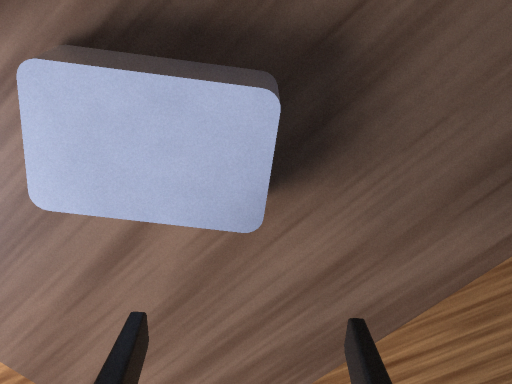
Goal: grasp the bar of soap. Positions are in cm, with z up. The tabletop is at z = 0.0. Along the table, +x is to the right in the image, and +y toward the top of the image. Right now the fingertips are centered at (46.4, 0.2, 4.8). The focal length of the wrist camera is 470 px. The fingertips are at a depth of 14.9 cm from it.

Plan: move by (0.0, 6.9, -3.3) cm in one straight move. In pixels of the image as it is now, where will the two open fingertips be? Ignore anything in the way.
(148, 84) and (349, 91)

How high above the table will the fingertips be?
1.6 cm

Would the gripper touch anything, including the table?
Yes.

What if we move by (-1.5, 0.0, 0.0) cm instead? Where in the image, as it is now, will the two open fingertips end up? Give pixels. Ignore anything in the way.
(99, 326) and (297, 332)

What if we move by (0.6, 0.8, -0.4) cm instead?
(166, 298) and (365, 304)

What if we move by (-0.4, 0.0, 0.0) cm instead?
(133, 327) and (332, 332)

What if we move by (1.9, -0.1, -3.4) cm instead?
(216, 265) and (380, 270)
